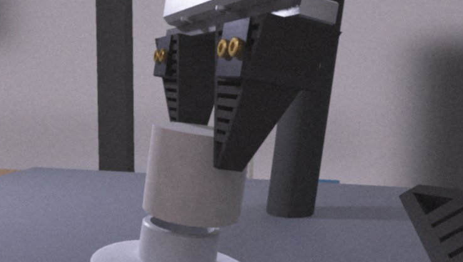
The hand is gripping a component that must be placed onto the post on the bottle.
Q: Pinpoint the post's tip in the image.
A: (182, 224)
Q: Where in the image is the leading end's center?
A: (191, 212)
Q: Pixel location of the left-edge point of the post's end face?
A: (144, 218)
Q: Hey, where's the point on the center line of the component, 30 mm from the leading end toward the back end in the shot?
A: (202, 131)
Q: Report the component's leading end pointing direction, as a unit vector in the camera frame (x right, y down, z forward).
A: [-0.14, 0.98, 0.11]
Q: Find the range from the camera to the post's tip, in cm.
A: 19.0 cm
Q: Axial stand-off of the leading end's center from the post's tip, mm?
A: 7 mm
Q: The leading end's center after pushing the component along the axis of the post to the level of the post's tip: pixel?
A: (188, 229)
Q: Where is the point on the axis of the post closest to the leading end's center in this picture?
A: (184, 207)
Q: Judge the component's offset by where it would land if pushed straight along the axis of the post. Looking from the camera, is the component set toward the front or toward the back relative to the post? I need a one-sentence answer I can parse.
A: It is set toward the front.
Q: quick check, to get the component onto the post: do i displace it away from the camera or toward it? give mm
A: away from the camera, 7 mm
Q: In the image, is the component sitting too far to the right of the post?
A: Yes
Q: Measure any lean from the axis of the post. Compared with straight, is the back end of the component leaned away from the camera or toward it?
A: Toward the camera
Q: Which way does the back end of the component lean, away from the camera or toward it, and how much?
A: Toward the camera, 2 degrees.
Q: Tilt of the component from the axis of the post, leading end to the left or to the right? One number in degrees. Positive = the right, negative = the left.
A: 1
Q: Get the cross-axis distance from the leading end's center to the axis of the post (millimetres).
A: 7 mm
